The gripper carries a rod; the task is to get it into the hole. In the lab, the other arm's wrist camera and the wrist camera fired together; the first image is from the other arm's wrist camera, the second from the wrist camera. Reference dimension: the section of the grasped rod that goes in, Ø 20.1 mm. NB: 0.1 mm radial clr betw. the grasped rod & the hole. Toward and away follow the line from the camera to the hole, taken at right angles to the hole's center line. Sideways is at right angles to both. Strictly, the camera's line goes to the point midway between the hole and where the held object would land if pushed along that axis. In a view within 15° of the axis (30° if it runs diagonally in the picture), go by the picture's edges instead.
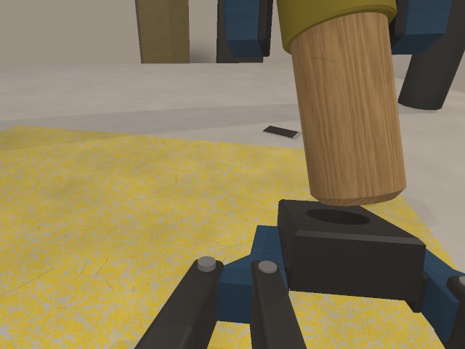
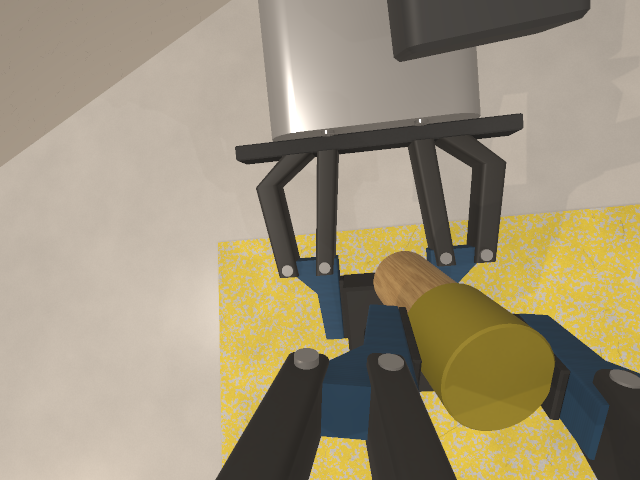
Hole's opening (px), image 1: (336, 216)
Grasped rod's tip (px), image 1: (356, 197)
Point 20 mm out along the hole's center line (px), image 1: (342, 155)
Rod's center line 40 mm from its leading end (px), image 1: (334, 20)
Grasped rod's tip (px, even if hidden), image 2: (400, 277)
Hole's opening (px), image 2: (390, 336)
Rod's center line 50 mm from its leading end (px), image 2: (475, 355)
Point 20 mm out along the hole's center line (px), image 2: (395, 365)
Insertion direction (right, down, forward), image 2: [0.08, -0.24, 0.97]
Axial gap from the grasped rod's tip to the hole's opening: 11 mm
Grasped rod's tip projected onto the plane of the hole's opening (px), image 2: (397, 267)
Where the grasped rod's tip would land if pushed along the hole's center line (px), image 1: (352, 243)
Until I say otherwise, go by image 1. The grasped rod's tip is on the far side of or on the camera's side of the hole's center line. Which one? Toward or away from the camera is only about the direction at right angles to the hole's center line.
Camera's side
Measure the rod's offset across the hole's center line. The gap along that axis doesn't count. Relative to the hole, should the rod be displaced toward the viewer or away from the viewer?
Away from the viewer
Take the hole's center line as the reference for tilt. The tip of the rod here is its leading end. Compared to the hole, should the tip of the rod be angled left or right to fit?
Left.
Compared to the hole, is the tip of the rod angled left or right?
Right.
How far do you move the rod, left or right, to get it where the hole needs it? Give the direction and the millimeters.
4 mm left
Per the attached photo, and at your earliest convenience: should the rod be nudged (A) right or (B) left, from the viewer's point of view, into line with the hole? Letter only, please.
B
